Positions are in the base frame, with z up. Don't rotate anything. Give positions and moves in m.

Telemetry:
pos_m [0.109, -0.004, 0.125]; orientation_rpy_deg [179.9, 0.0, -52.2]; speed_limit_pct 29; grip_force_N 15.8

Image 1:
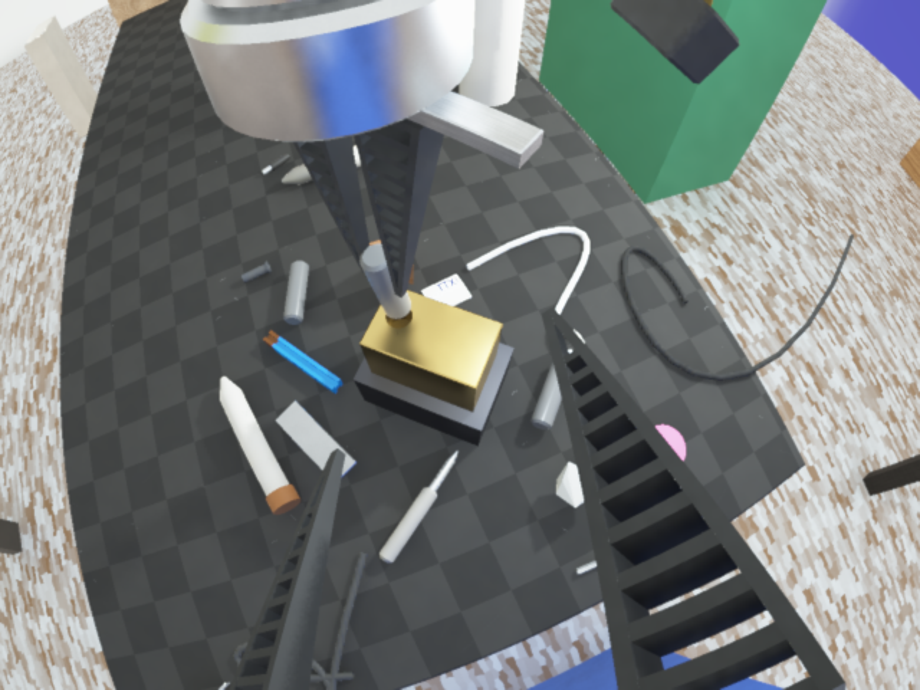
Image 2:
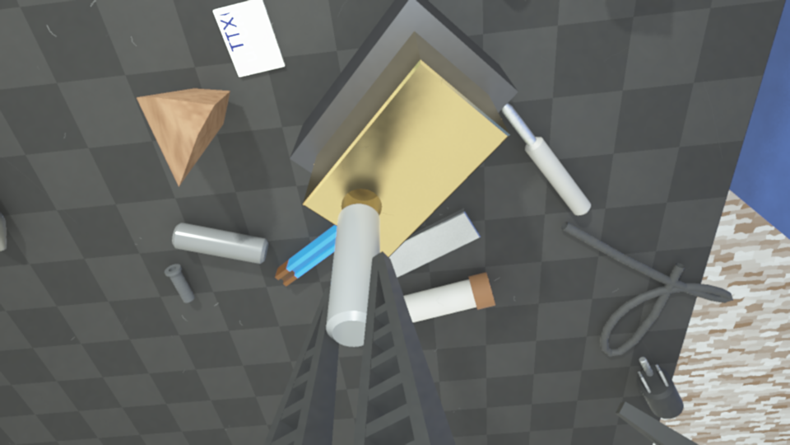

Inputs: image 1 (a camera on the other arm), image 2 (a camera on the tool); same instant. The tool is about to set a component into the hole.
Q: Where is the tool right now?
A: [0.109, -0.004, 0.125]
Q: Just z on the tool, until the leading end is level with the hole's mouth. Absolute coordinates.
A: [0.109, -0.004, 0.116]
